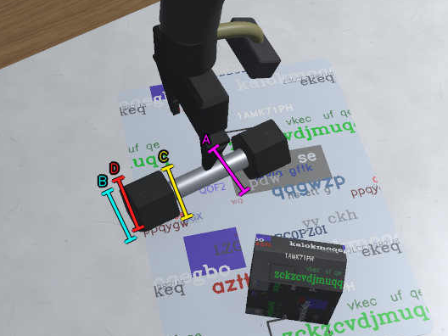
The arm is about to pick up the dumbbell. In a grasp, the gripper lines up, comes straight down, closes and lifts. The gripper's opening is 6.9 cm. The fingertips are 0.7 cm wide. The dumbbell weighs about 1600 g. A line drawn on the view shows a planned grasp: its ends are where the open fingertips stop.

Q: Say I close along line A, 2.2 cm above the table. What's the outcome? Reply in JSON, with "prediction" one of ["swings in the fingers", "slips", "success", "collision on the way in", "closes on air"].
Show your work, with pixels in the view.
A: Open fingertips: (213, 148) and (244, 191)
Way in: clear.
The fingers overlap it by 1.8 cm from their tips.
Width at the pads: 2.4 cm
Once gripped, the pads press on it head-on.
Weight: about 1600 g
Center of mass: (206, 175), 2.8 cm horizontally from the middle of where it's gripped
That's more twist than the pads can resist.
Answer: {"prediction": "swings in the fingers"}
